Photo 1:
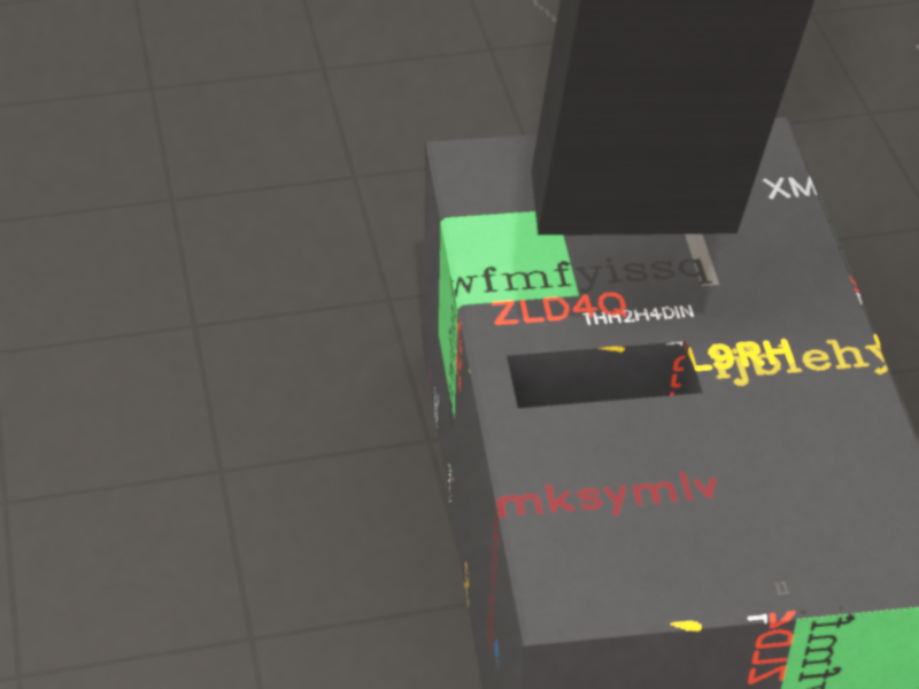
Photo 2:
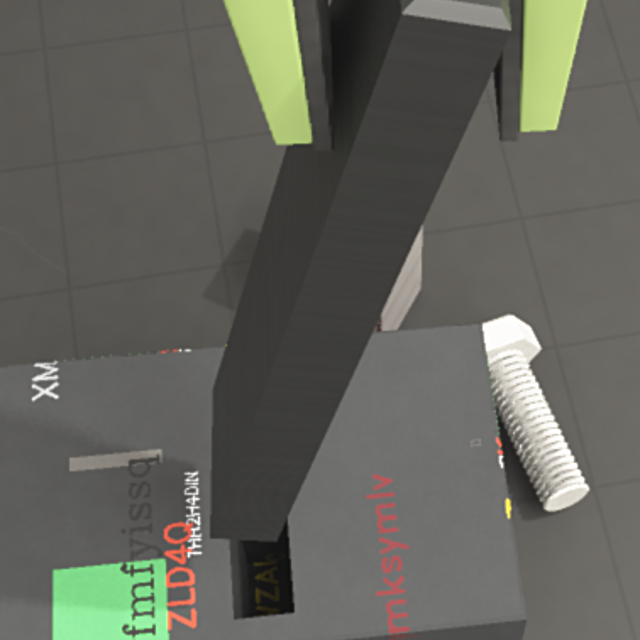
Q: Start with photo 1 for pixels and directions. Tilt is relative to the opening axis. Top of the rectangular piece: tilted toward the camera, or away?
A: Toward
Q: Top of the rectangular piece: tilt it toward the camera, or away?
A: Away
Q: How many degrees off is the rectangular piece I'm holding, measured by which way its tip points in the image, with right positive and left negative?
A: -5°
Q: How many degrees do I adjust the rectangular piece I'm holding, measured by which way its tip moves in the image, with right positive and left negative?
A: 5°
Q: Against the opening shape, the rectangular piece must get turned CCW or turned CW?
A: CCW
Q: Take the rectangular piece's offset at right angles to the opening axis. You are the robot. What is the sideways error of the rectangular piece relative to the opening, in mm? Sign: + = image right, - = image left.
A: +1 mm
